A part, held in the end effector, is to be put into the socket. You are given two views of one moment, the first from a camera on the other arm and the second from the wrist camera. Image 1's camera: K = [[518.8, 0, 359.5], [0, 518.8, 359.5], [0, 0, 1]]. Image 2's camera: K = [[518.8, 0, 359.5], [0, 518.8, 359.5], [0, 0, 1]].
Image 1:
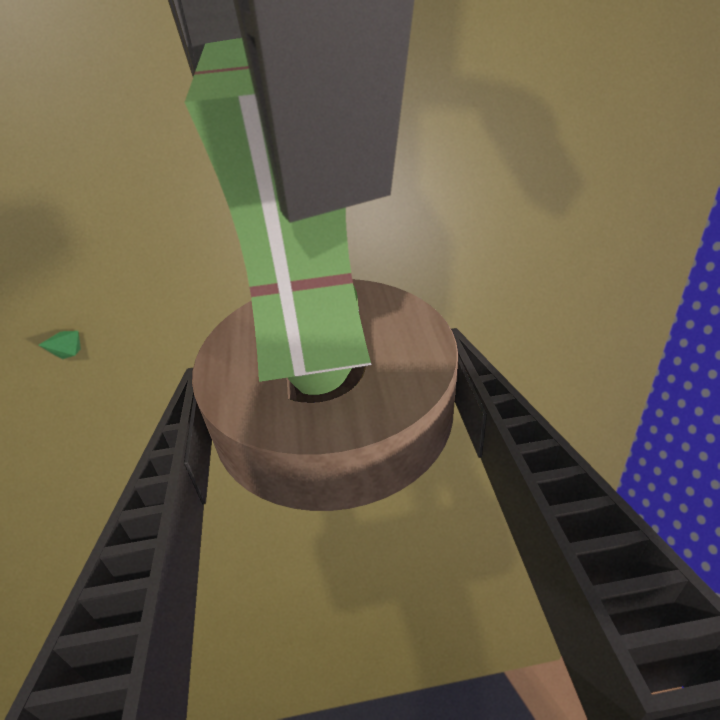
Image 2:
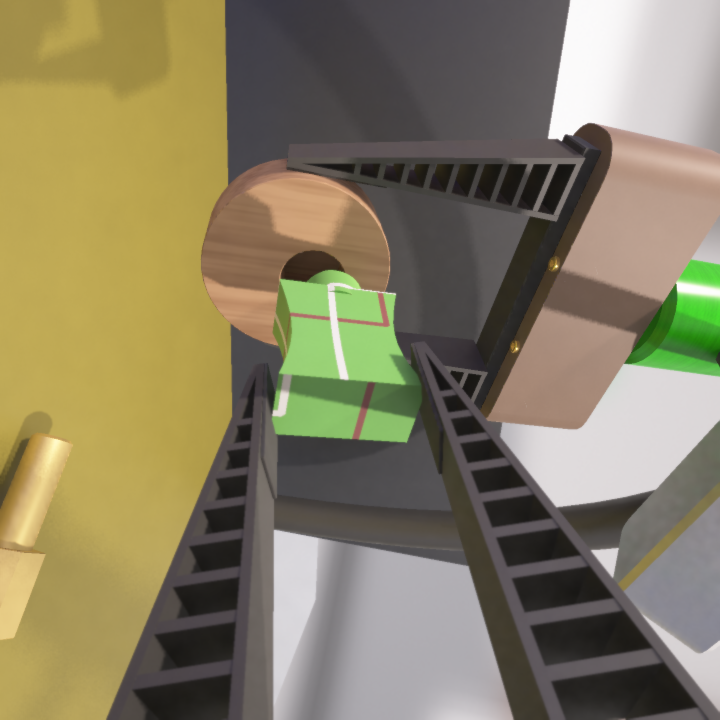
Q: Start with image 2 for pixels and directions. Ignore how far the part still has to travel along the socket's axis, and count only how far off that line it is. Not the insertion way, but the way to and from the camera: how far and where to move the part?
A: 1.4 mm closer to the camera
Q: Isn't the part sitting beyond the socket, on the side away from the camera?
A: Yes
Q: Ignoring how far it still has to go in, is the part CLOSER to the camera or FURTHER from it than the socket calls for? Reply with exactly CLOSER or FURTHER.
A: FURTHER
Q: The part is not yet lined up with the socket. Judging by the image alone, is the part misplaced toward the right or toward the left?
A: Toward the right
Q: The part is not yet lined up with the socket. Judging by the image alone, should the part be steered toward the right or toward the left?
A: Toward the left
